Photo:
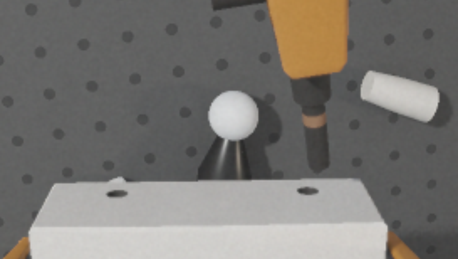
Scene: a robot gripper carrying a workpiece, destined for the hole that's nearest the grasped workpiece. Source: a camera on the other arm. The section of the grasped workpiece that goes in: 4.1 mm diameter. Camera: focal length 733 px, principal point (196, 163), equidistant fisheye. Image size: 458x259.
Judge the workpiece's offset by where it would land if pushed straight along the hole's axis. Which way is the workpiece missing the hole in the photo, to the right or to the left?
It's missing it to the right.
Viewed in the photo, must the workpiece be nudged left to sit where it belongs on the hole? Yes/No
Yes
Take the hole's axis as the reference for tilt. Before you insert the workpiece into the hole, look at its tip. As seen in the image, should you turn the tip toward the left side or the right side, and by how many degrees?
The left side, 6 degrees
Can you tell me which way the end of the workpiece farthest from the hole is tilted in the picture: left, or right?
Left
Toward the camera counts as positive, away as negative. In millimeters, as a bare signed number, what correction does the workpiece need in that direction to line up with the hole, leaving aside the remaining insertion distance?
-5.8
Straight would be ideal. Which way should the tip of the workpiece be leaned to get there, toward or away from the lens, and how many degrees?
Toward the lens, 17°
